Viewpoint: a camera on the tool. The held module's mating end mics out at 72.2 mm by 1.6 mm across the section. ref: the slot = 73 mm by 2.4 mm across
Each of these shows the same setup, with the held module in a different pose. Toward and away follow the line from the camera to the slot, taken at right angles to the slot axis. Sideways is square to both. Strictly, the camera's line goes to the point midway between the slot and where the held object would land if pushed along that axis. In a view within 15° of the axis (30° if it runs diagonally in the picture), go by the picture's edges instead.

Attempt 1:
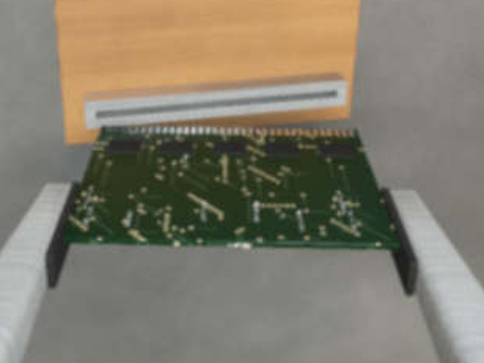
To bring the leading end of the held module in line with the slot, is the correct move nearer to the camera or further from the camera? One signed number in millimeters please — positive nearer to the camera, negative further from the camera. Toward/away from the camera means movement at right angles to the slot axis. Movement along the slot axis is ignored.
+3
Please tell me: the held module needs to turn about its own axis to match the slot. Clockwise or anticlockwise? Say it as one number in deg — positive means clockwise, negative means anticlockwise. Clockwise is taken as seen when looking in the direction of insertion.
0
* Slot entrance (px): [220, 103]
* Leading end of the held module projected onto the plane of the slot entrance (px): [220, 114]
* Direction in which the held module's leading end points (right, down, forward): [0.03, -0.39, 0.92]

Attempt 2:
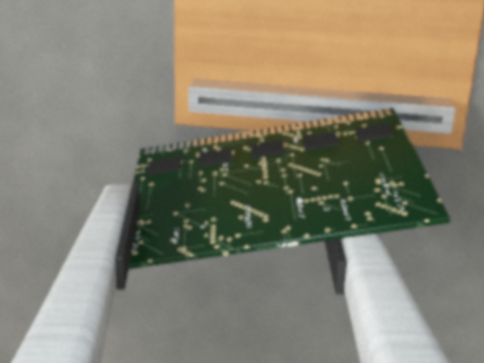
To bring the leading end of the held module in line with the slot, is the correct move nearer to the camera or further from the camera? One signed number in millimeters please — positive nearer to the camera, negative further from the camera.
+2
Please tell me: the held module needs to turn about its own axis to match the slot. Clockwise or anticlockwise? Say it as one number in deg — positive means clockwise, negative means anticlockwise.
+12
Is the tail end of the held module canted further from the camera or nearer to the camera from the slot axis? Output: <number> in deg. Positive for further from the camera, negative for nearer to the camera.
+1
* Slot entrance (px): [316, 109]
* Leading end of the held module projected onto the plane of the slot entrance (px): [270, 107]
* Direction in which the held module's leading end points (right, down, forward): [0.03, -0.39, 0.92]

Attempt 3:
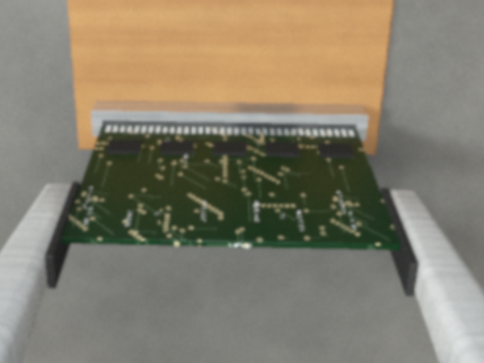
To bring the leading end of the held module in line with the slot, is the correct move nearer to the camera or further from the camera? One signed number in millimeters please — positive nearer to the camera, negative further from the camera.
0
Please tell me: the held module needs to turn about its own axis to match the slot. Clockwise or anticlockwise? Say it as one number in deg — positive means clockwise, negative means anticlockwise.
0
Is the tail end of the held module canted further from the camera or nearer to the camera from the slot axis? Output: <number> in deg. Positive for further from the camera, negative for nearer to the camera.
0
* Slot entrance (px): [228, 125]
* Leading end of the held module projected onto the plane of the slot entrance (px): [228, 125]
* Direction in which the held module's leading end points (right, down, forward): [0.03, -0.39, 0.92]

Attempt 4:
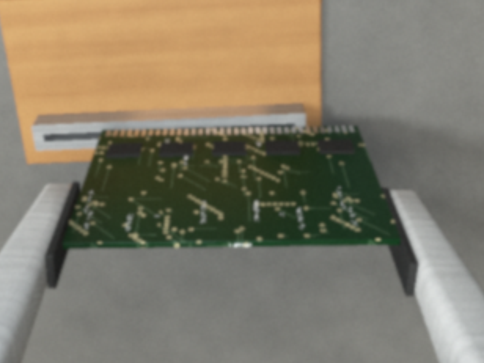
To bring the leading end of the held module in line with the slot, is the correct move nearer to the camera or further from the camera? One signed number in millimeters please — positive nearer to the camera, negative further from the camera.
-3
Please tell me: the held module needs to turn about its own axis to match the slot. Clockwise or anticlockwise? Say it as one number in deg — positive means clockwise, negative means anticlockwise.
-2
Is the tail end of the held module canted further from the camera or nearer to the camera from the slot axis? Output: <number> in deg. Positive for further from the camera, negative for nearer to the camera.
0
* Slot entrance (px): [168, 132]
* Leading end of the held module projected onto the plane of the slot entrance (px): [228, 126]
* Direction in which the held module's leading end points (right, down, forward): [0.02, -0.39, 0.92]
